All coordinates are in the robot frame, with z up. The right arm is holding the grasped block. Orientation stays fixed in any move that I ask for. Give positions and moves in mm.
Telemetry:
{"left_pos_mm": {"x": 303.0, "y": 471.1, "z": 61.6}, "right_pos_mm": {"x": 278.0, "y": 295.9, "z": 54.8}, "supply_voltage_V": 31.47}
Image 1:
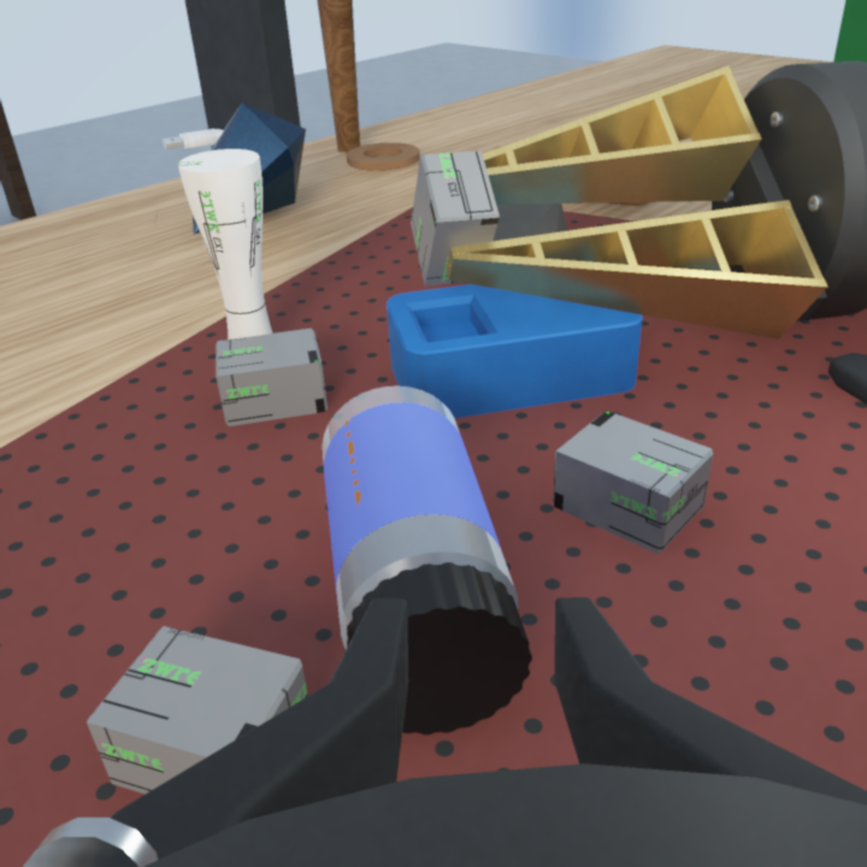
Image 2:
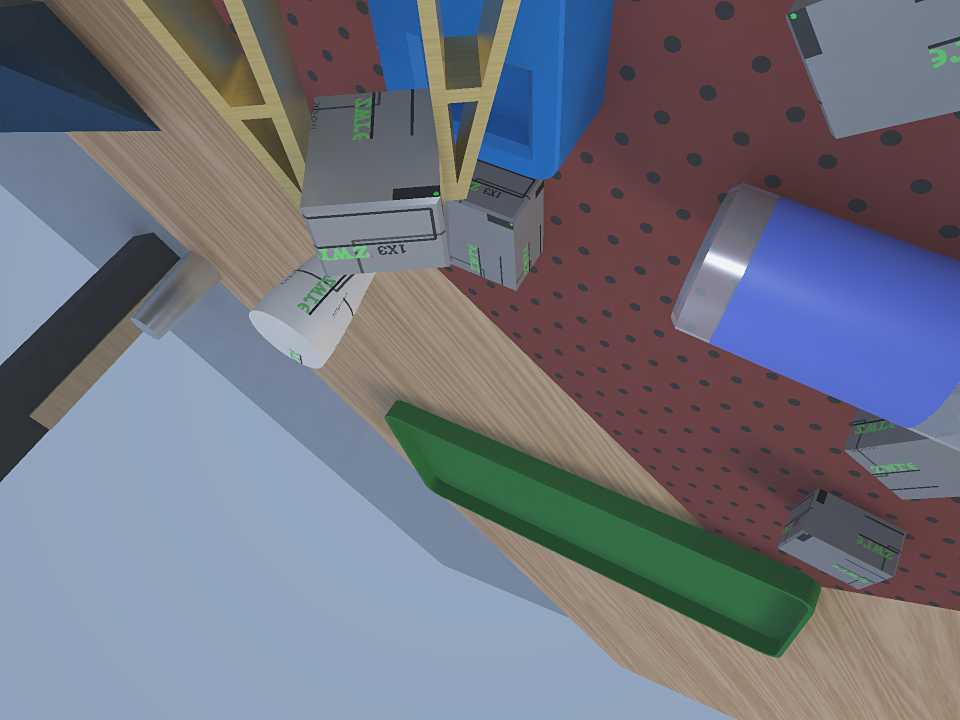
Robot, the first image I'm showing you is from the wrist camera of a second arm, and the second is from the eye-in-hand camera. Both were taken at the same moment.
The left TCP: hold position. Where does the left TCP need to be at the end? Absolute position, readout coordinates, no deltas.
{"x": 303.0, "y": 471.1, "z": 61.6}
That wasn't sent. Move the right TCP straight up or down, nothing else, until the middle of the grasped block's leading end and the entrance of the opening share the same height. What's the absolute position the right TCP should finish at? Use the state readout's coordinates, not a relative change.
{"x": 278.0, "y": 295.9, "z": 37.2}
